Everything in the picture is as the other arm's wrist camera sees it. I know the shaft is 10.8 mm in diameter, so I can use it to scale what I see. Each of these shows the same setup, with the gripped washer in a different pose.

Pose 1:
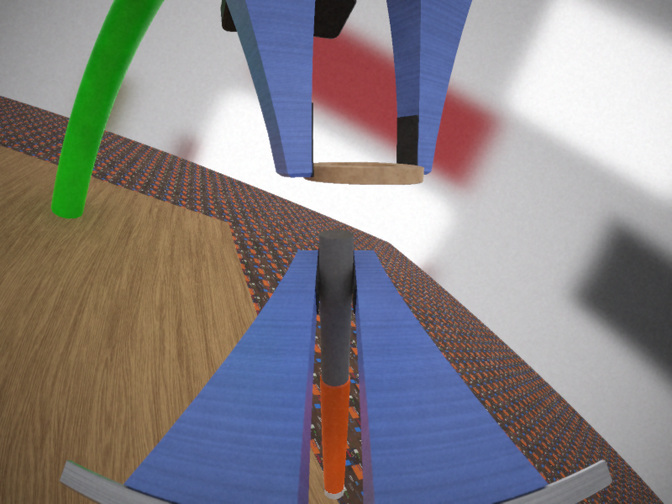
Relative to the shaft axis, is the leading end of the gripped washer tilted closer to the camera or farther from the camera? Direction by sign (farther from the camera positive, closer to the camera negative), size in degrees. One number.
0
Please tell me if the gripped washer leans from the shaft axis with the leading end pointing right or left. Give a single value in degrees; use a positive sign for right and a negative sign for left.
0
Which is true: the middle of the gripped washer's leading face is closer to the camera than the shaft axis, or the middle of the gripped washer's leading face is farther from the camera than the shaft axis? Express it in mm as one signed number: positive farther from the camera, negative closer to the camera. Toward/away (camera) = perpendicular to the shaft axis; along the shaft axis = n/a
6
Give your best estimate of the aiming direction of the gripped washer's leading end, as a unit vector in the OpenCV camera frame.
[0.00, 0.94, 0.34]

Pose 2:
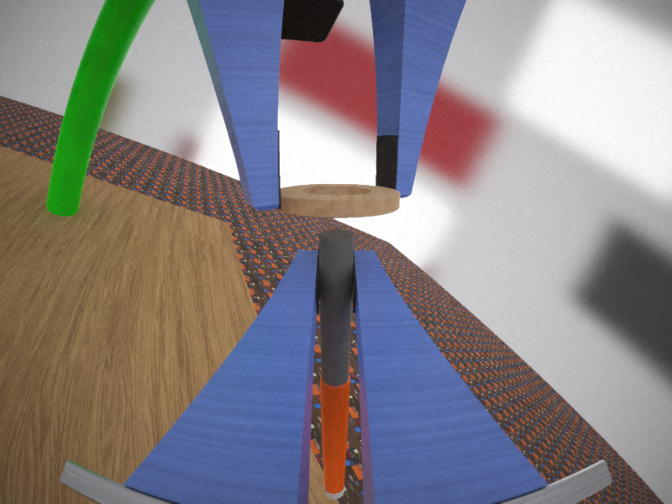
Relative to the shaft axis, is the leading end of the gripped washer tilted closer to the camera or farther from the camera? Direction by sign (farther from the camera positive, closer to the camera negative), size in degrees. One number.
0
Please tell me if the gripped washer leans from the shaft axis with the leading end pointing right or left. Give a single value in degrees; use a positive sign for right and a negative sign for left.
0
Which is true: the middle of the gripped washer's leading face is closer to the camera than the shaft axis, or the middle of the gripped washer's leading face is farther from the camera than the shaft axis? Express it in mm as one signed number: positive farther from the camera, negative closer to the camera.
0
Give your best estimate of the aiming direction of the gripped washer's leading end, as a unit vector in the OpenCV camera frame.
[-0.01, 0.94, 0.33]

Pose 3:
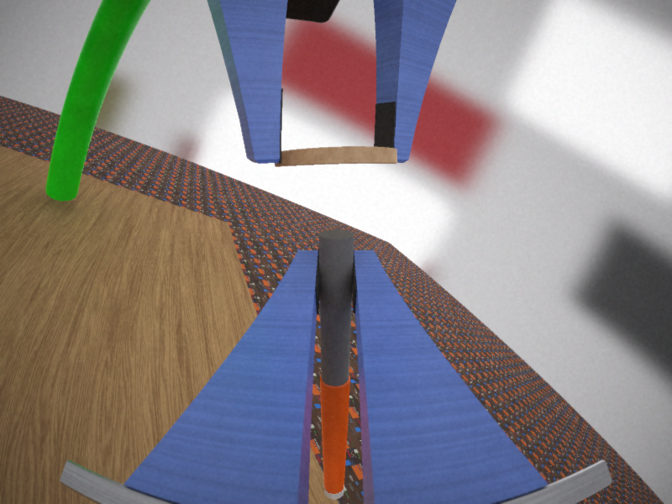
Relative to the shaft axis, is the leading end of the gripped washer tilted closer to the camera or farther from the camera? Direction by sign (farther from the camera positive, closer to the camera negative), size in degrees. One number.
-3
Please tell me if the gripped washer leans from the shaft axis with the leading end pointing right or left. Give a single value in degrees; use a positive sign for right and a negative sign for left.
2
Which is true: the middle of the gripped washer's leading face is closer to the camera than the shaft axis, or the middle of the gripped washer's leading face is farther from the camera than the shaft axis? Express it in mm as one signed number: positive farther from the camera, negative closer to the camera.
5
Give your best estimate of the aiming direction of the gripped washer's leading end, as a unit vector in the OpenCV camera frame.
[0.03, 0.96, 0.28]

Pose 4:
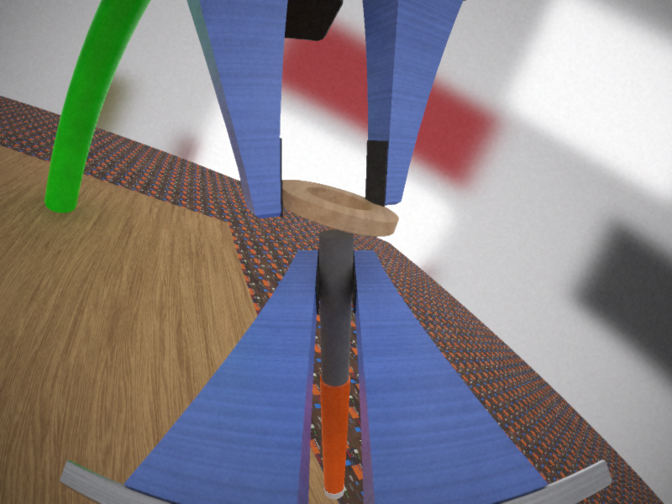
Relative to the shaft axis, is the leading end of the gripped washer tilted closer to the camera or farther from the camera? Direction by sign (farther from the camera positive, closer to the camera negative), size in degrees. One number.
2
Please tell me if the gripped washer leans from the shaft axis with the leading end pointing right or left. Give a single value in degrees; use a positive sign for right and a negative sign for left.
-16
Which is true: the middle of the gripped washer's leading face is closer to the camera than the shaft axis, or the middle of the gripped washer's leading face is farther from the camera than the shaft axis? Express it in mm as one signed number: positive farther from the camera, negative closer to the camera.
0
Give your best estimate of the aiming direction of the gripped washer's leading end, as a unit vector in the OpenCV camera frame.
[-0.28, 0.89, 0.34]

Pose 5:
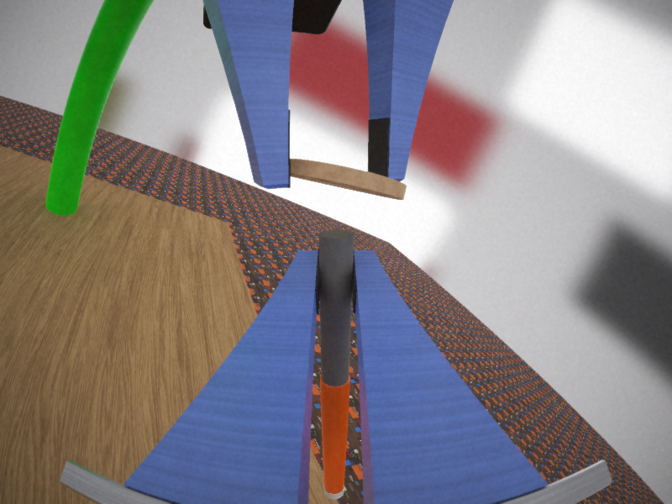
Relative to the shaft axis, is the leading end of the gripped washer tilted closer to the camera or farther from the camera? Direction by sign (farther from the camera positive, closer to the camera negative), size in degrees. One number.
-8
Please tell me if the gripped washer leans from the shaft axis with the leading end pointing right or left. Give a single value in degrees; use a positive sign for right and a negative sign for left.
-12
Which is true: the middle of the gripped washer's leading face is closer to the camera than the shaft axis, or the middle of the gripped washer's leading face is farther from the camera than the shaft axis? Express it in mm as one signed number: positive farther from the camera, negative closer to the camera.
1
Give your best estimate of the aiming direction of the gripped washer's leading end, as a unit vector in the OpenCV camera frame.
[-0.21, 0.96, 0.19]
